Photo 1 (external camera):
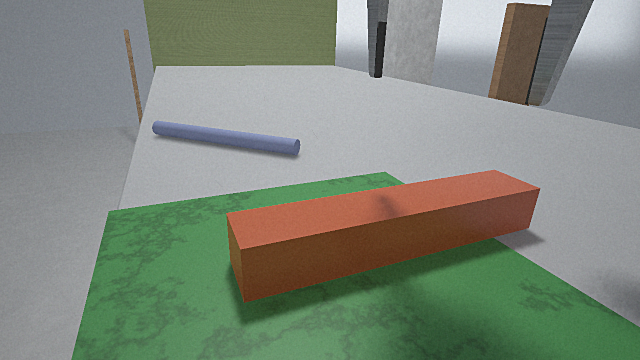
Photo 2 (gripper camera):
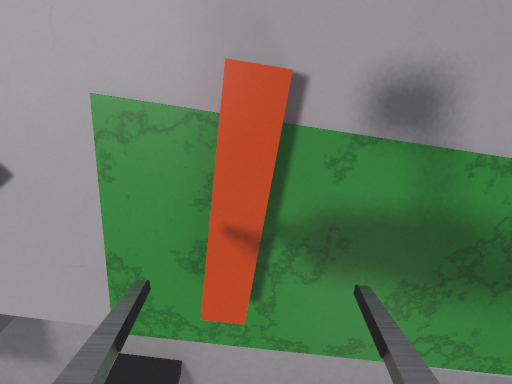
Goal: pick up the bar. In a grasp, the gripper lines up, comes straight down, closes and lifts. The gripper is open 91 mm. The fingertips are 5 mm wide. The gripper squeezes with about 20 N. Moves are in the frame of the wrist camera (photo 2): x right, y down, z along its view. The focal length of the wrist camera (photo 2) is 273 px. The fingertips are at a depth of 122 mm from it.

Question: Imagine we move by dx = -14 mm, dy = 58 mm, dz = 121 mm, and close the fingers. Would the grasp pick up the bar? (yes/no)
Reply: no

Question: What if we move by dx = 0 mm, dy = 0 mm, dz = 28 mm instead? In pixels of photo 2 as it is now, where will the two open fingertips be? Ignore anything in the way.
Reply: (170, 266) and (335, 270)

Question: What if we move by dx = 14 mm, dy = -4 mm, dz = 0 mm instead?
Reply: (181, 274) and (384, 279)
